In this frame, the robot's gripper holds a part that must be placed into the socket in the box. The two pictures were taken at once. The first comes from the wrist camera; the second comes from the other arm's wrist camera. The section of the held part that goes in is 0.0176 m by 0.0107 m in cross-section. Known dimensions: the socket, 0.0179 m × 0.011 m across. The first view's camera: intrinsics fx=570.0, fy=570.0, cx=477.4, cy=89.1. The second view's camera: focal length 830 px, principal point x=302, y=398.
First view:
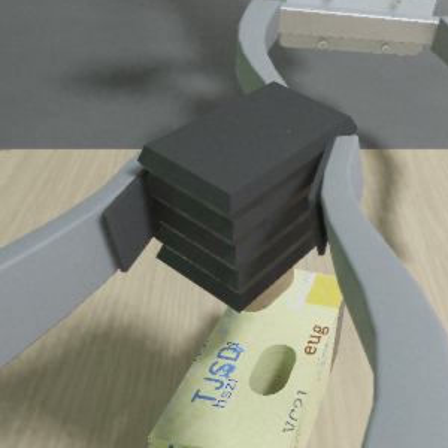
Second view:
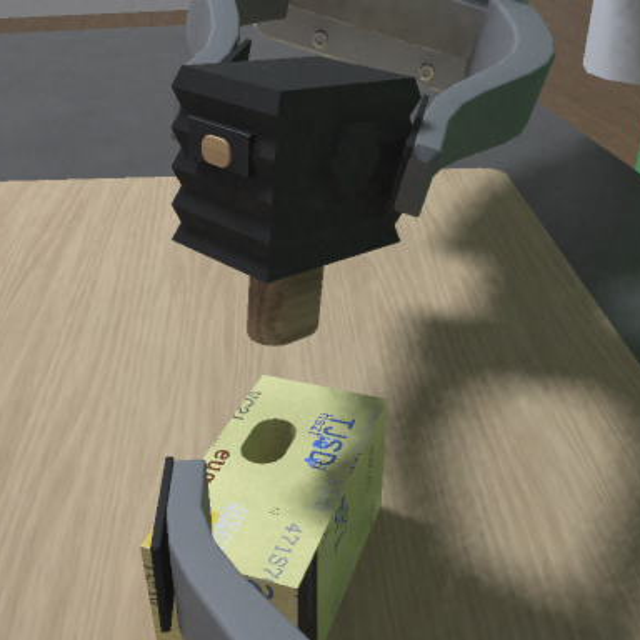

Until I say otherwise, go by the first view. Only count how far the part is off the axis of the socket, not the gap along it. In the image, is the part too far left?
Yes
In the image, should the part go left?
No
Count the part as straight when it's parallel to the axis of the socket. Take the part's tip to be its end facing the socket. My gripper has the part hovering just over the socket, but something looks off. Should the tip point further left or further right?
Further left.
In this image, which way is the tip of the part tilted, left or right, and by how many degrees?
Right, 5 degrees
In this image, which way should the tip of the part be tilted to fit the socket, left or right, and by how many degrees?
Left, 5 degrees
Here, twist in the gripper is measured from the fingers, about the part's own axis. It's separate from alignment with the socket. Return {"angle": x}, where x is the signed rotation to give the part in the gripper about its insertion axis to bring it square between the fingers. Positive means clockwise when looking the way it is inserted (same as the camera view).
{"angle": -33}
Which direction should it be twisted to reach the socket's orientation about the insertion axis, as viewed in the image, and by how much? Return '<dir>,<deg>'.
counterclockwise,24
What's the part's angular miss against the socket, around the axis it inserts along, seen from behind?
24 degrees clockwise
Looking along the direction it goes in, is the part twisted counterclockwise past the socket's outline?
No.
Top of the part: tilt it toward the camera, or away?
Away
